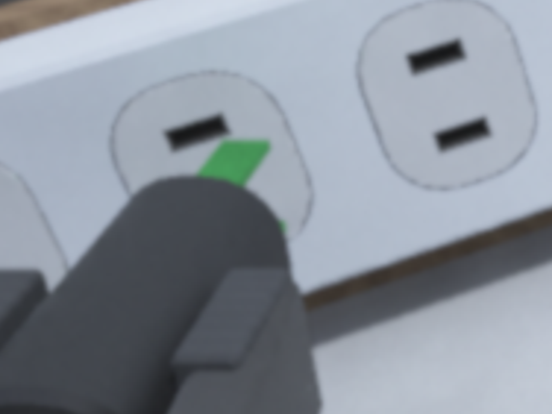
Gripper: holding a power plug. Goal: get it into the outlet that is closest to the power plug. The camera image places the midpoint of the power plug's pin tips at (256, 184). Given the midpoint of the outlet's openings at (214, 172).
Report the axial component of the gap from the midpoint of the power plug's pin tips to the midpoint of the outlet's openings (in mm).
8.2 mm
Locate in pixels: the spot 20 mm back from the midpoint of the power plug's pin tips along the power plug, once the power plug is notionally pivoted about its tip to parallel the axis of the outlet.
(260, 242)
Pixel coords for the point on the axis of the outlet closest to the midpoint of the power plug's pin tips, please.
(214, 193)
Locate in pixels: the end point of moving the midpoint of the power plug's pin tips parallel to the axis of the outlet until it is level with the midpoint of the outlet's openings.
(255, 163)
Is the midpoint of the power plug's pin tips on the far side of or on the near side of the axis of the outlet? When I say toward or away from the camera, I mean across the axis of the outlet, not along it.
near side
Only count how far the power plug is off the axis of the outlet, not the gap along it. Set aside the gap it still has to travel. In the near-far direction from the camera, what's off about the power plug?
It's too near the camera.
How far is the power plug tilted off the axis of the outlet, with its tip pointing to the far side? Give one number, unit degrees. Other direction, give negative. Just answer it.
-8
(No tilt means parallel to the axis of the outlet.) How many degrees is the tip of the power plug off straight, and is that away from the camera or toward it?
8°, toward the camera
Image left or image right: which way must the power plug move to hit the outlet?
Image left
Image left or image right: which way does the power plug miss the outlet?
Image right
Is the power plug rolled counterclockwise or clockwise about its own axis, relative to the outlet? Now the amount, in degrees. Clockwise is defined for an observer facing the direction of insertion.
clockwise, 11°
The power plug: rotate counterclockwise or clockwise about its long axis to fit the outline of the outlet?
counterclockwise
